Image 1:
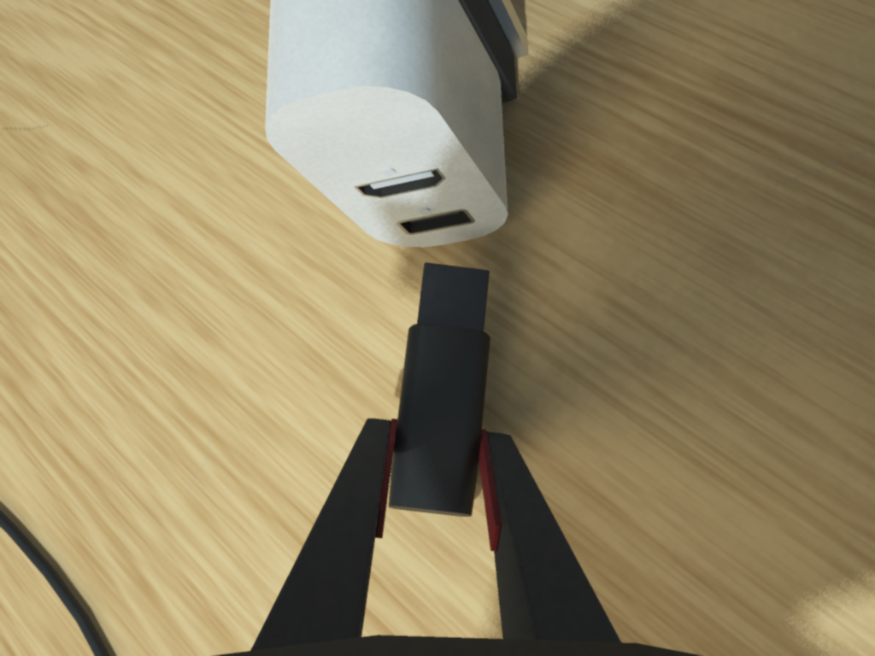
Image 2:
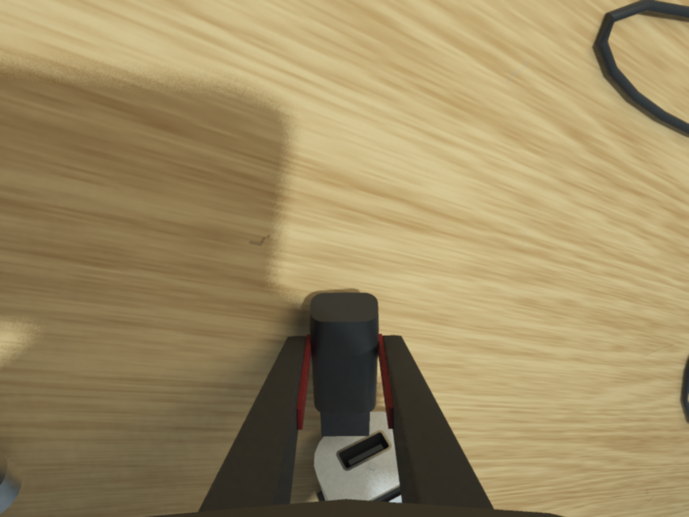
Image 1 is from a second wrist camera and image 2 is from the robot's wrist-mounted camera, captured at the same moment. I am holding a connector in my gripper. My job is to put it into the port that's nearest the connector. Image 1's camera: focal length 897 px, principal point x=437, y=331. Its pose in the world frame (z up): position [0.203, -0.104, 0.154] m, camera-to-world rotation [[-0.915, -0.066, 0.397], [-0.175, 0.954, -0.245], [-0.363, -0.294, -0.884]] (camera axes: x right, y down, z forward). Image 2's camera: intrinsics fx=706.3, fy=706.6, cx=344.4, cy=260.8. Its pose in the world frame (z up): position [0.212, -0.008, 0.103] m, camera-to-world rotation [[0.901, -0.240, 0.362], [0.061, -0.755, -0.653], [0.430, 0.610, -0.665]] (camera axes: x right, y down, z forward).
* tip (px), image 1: x=456, y=269
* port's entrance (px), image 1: x=435, y=222
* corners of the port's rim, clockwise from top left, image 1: x=398, y=222, x=463, y=210, x=472, y=221, x=409, y=233
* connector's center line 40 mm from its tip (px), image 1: x=432, y=488
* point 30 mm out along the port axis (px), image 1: x=440, y=377
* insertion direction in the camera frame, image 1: [-0.03, -0.95, 0.32]
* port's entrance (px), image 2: x=363, y=450
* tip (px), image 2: x=345, y=429
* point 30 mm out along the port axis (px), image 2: x=348, y=385
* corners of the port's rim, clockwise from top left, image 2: x=337, y=453, x=380, y=431, x=390, y=446, x=346, y=469
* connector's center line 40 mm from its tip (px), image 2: x=344, y=319
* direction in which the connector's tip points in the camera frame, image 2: [0.01, 0.74, 0.67]
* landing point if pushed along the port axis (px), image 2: x=350, y=447
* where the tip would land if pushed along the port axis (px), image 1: x=454, y=225

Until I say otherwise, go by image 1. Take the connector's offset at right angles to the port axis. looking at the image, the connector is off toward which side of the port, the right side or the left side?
the right side

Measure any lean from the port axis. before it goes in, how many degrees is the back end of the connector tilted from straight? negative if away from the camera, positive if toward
-4°

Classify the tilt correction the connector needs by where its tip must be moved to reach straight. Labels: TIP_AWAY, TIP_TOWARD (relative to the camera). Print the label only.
TIP_AWAY

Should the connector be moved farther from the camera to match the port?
No

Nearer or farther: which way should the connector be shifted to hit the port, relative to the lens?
Nearer

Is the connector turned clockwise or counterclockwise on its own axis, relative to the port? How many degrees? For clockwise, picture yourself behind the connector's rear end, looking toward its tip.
clockwise, 25°

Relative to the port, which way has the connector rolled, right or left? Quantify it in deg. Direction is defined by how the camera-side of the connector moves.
right, 25°

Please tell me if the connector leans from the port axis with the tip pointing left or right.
right

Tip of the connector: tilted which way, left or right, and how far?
8° to the right

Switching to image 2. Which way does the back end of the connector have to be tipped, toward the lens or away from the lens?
Toward the lens

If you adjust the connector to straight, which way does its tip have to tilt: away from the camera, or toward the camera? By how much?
Away from the camera, 3 degrees

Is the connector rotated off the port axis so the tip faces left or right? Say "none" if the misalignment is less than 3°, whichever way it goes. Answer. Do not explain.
left

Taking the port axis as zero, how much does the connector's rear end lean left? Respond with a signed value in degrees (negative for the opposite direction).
-8
